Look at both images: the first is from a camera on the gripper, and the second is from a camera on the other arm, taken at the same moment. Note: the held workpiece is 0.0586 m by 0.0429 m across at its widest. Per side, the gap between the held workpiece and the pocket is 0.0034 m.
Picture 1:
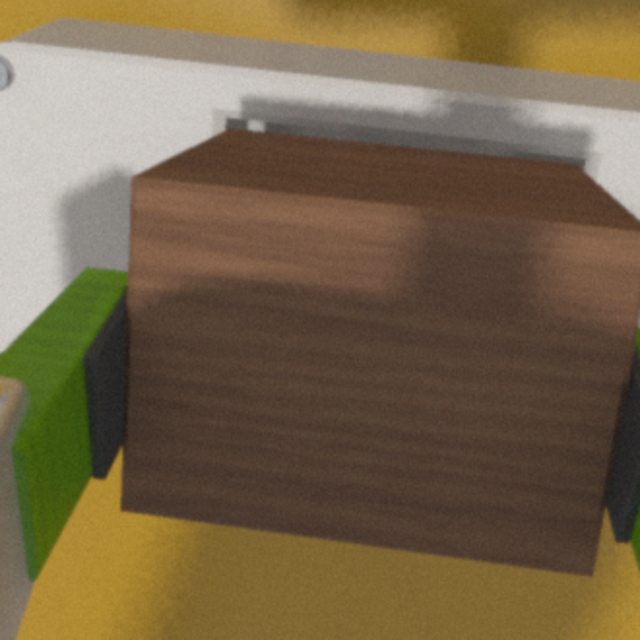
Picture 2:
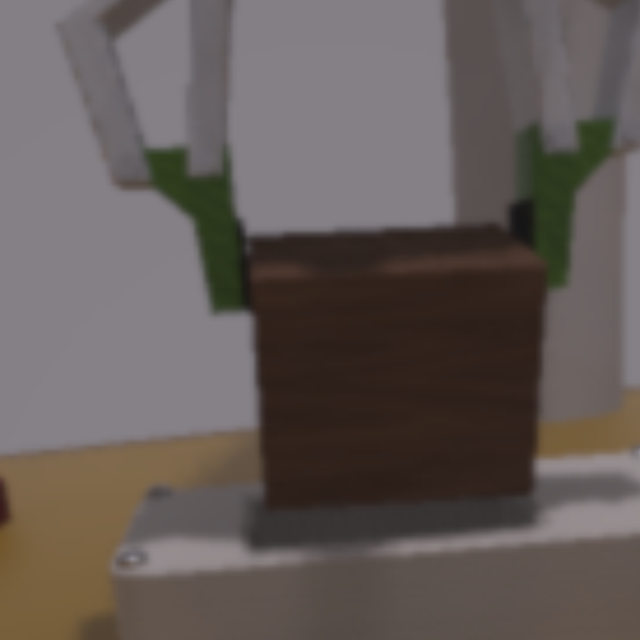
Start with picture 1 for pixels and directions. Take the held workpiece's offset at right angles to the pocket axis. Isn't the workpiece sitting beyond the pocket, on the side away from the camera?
No
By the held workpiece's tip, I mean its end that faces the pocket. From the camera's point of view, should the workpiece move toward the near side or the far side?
Toward the far side.
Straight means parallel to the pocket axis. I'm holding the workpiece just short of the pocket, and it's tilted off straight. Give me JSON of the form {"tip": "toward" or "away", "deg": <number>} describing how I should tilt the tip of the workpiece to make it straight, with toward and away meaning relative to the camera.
{"tip": "toward", "deg": 10}
